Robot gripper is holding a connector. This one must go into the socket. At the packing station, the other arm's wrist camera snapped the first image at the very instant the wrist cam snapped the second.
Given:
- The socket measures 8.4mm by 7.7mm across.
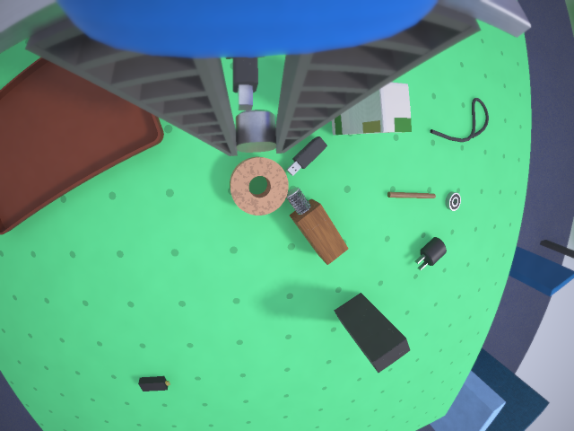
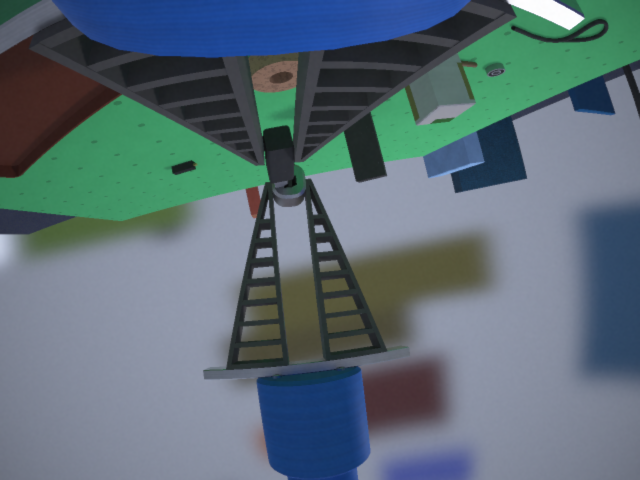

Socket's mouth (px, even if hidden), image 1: (256,115)
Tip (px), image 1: (245,107)
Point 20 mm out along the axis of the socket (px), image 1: (255,82)
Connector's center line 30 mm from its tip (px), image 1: (244,60)
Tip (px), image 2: (280,180)
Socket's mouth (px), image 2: (289,180)
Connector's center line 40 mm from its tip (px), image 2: (278,143)
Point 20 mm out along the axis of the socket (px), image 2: (289,165)
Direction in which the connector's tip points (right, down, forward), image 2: [-0.10, 0.24, 0.97]
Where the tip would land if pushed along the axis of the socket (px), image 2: (280,183)
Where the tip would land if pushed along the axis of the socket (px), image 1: (245,115)

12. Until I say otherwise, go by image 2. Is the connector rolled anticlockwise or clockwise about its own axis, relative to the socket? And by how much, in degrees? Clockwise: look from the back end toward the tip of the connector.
Anticlockwise, 8 degrees

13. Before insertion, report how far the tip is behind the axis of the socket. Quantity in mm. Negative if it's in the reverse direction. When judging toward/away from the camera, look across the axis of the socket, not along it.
-1

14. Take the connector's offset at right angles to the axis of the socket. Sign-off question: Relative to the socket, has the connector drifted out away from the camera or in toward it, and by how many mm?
In toward the camera, 1 mm

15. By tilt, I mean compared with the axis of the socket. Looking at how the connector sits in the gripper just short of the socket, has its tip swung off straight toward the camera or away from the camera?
Its tip has swung 2° toward the camera.

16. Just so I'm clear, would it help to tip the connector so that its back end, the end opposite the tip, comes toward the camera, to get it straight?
Yes

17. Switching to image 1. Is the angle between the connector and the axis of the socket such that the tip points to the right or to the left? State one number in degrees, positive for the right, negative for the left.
0
